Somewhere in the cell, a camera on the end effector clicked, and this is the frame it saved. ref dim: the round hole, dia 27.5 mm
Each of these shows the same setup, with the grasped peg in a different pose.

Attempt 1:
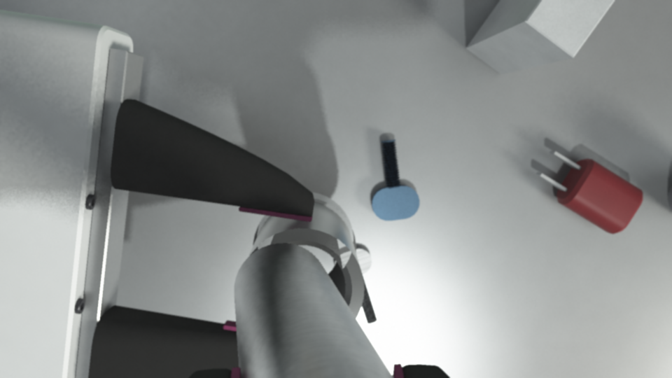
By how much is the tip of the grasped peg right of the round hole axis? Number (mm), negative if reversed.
-6.4

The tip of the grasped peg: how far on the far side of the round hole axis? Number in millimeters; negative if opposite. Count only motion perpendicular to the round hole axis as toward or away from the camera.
-4.0

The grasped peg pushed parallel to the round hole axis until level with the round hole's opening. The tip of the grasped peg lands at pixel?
(283, 275)

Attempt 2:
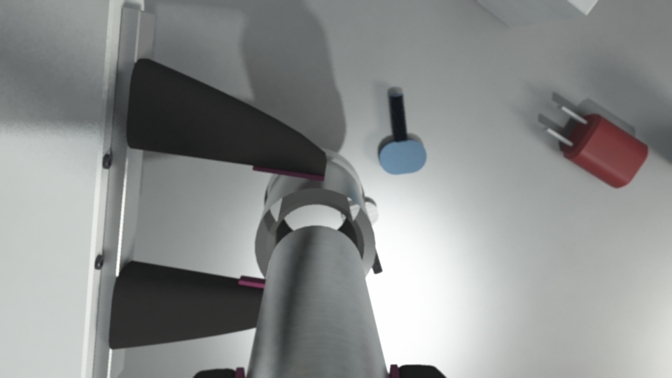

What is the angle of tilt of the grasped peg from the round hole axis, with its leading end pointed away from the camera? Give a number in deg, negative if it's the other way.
0.0

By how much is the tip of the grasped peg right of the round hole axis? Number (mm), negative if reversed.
0.0

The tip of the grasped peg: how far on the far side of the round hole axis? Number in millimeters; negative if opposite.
0.0

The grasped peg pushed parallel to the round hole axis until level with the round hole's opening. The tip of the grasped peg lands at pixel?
(315, 247)

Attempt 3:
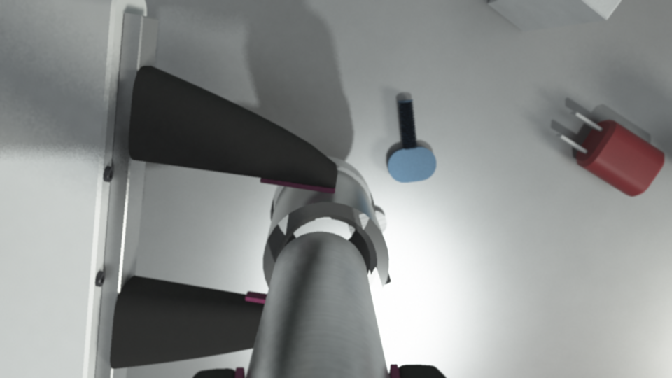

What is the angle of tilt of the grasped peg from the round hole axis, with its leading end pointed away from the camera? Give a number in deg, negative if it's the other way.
1.7

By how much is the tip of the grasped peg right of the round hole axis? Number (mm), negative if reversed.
-2.0

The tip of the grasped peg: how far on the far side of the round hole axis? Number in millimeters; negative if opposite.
-0.3

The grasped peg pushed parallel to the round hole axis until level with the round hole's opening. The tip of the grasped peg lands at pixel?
(319, 263)

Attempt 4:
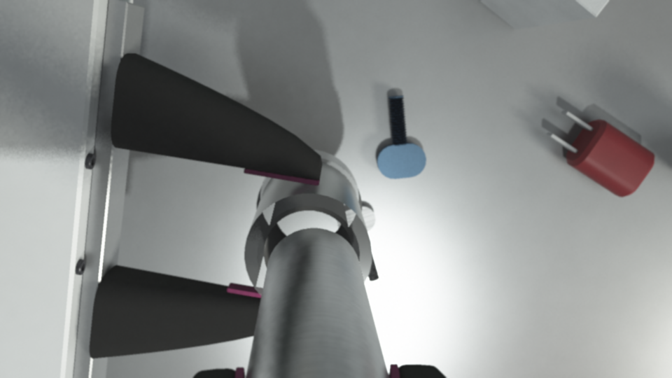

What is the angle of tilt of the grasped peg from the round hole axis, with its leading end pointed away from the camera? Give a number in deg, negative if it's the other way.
0.7

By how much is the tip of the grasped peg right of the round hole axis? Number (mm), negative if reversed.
1.6

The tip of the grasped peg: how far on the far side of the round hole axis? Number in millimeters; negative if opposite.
1.4

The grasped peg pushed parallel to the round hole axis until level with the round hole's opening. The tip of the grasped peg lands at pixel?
(313, 260)

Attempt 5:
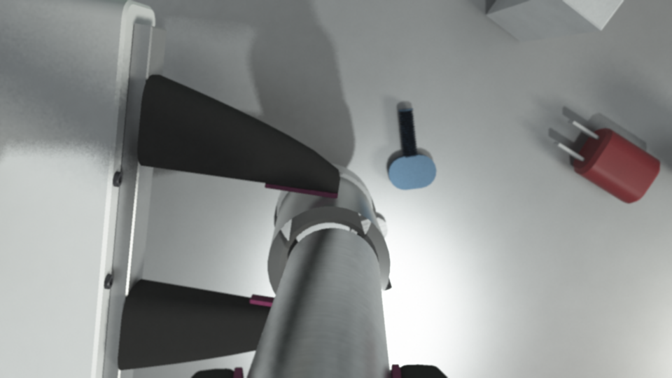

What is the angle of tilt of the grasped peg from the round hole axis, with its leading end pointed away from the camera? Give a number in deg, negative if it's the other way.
0.0

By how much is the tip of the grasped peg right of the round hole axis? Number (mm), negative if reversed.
1.0

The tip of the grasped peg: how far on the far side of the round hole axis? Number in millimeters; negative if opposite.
-3.6

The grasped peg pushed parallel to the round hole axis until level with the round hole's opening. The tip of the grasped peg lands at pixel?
(331, 255)

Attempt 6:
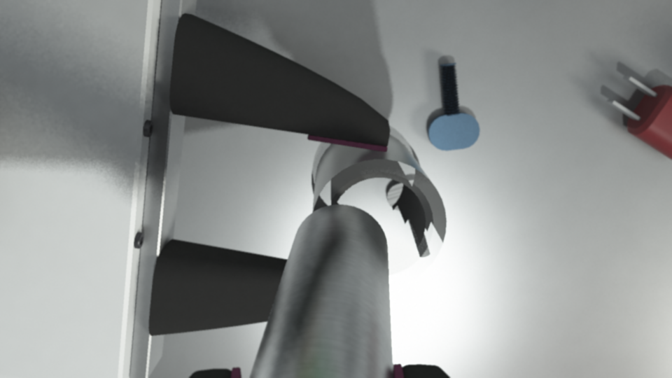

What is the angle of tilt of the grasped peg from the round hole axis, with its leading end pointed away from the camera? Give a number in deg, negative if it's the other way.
-3.7

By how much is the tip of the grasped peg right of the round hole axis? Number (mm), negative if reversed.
-11.8

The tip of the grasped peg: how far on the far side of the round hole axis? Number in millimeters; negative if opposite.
3.8

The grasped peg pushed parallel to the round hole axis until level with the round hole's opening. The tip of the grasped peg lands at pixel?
(340, 244)

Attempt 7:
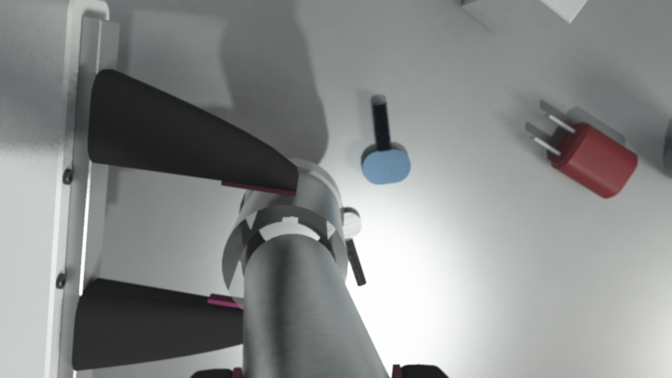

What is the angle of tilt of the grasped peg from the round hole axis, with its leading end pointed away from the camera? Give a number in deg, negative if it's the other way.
2.8

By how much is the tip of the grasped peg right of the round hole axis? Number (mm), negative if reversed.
2.0

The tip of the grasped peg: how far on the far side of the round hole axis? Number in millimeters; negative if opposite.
-1.0

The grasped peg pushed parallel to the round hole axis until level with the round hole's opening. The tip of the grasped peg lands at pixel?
(292, 263)

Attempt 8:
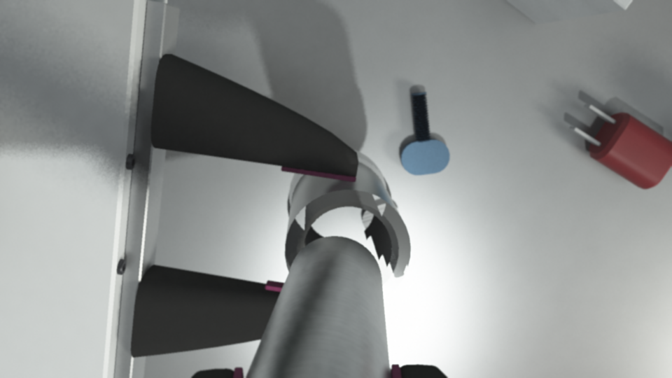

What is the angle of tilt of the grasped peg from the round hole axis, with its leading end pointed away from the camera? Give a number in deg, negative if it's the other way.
3.5

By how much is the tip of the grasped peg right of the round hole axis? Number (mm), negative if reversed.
-4.8

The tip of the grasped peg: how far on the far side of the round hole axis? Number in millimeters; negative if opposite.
4.1

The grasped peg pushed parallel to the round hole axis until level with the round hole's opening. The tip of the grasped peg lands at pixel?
(334, 266)
